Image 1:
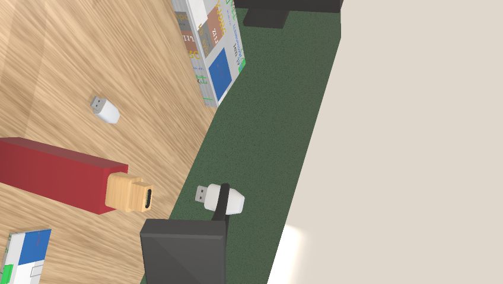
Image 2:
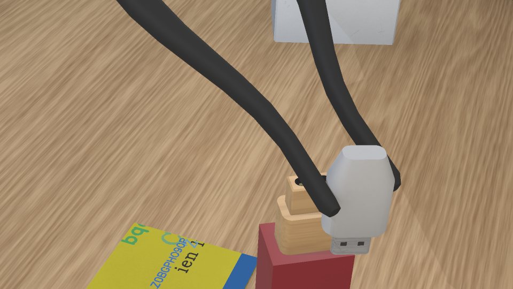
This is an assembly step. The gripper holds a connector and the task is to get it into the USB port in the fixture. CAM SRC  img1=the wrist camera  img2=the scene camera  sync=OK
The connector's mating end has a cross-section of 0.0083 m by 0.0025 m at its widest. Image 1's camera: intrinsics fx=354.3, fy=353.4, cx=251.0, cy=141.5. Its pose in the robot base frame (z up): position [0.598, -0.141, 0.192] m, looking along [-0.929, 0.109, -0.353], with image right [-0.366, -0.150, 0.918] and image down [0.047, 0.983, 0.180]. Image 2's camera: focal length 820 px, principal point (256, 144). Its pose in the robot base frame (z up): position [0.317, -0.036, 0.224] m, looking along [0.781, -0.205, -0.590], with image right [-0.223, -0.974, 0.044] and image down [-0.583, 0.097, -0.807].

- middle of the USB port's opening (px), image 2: (312, 180)
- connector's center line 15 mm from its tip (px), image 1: (222, 199)

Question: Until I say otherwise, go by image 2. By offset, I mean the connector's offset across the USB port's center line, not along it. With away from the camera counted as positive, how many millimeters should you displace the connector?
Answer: 31 mm

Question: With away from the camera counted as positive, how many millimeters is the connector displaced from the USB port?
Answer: -31 mm
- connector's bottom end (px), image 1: (197, 192)

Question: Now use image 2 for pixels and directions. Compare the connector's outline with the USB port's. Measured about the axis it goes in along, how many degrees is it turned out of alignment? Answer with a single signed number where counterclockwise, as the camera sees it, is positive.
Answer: -8 degrees

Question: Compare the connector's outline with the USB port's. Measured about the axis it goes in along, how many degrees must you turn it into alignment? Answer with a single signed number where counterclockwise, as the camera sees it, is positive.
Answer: +8 degrees
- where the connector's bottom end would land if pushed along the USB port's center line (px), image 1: (186, 190)

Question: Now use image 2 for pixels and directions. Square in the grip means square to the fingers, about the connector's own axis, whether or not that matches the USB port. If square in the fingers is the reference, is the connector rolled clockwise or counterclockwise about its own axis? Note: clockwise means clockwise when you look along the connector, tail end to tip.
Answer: clockwise
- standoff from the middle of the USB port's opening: 7 mm
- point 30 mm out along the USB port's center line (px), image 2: (323, 77)
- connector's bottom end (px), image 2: (349, 251)
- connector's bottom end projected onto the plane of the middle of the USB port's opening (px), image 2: (346, 273)

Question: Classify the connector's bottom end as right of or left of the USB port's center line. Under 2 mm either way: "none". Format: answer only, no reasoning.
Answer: right

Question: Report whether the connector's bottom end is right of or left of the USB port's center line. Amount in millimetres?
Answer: 10 mm right
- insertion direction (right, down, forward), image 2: [-0.04, 0.81, 0.59]
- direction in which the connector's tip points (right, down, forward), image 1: [-0.92, -0.18, 0.35]
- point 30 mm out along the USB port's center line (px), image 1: (206, 215)
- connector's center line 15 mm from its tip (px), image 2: (357, 196)
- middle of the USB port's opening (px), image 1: (148, 198)
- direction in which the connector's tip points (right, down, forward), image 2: [-0.04, 0.81, 0.59]

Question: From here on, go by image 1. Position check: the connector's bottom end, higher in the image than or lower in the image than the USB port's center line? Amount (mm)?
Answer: 9 mm higher

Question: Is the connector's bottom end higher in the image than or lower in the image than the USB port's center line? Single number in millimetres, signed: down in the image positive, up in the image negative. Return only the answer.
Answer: -9
